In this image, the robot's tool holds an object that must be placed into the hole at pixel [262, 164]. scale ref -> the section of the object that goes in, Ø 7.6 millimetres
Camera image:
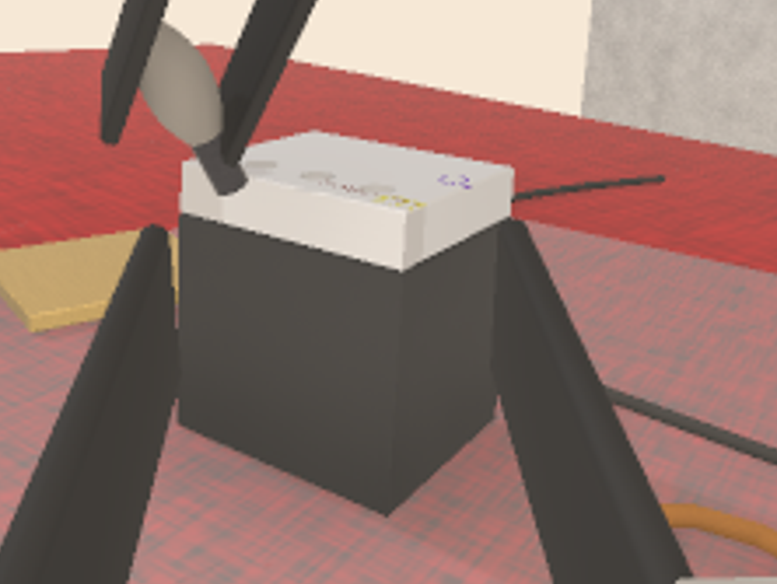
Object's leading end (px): (232, 186)
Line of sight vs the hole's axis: 76°
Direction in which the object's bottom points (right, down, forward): [0.38, 0.83, 0.41]
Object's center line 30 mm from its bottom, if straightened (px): (234, 48)
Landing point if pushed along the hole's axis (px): (232, 194)
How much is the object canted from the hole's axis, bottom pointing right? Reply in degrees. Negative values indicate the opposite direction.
26
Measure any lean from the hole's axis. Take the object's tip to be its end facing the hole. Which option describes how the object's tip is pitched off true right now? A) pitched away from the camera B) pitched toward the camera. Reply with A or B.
A
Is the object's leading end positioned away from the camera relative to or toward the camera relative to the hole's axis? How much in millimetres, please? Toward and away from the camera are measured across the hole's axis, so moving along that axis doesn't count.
Unclear from this view: probably between 32.0 mm toward and 17.0 mm toward. A closer look or another angle would help.
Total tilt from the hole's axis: 28°
